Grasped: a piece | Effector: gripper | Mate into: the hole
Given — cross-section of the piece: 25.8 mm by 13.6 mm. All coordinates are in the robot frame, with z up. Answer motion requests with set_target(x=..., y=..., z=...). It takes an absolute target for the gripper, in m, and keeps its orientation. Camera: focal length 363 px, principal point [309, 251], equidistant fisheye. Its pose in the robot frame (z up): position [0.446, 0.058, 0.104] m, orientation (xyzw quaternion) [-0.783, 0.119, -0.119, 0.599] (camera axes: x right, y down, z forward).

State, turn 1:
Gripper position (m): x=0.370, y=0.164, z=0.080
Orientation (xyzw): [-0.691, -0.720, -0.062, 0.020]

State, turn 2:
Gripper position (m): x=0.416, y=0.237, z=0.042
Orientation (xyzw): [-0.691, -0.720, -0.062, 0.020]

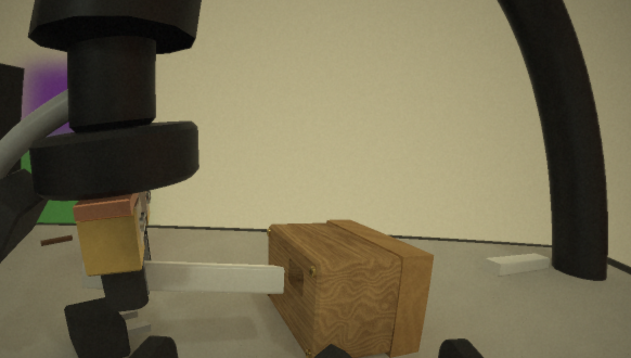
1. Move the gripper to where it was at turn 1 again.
set_target(x=0.370, y=0.164, z=0.080)
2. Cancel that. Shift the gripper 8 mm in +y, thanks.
set_target(x=0.416, y=0.245, z=0.042)
